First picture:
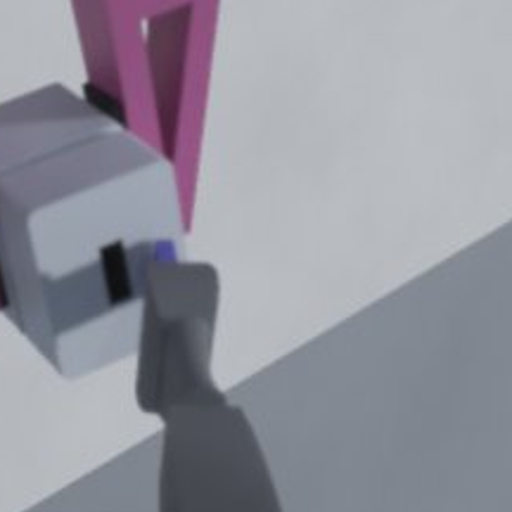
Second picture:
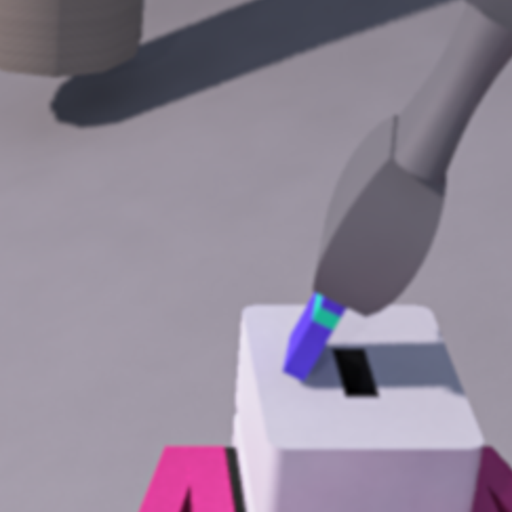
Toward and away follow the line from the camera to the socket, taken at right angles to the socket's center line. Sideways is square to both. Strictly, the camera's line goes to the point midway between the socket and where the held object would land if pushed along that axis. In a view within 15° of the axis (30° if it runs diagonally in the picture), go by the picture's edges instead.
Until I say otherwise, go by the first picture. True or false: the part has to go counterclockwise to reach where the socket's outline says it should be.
True.
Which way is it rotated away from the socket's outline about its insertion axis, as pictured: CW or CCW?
CW
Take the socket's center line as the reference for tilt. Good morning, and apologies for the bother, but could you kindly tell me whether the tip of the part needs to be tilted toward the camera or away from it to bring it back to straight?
Toward
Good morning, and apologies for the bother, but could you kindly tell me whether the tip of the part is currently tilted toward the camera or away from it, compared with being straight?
Away
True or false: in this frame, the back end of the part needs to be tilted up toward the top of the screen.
True
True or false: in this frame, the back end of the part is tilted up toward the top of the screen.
False
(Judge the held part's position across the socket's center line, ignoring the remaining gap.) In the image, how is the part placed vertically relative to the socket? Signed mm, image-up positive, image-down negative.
+3.1 mm
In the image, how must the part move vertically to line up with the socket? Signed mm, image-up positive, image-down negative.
-3.1 mm
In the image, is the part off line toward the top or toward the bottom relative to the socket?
Toward the top
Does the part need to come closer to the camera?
Yes.
